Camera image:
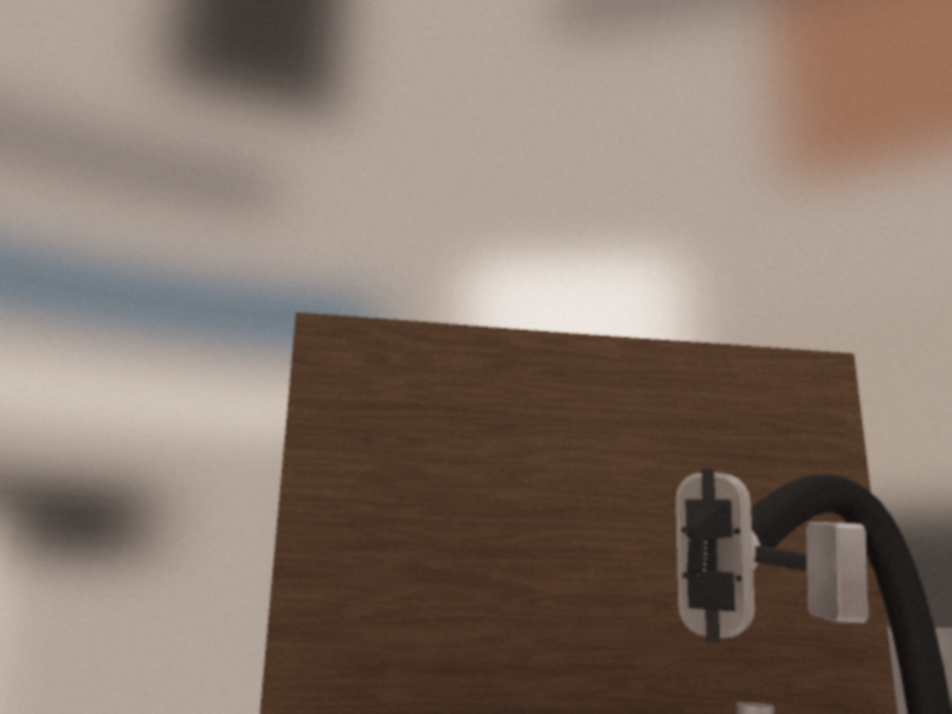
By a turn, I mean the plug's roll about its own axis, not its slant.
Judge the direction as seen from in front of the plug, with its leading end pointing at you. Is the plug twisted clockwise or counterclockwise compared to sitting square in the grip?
clockwise
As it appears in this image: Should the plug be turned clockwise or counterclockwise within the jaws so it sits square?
counterclockwise
